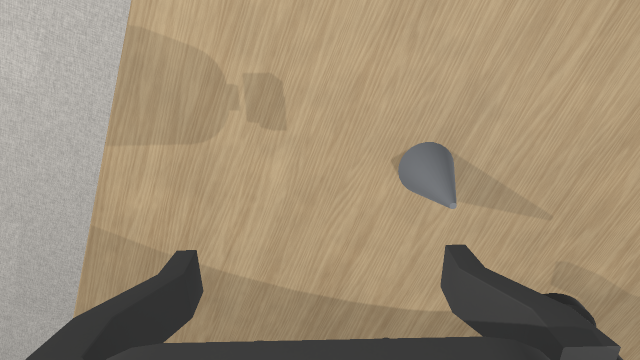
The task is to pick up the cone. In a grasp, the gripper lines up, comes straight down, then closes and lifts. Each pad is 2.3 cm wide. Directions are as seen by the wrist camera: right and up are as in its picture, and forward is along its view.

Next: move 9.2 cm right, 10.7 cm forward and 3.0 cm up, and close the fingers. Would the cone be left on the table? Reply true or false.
false
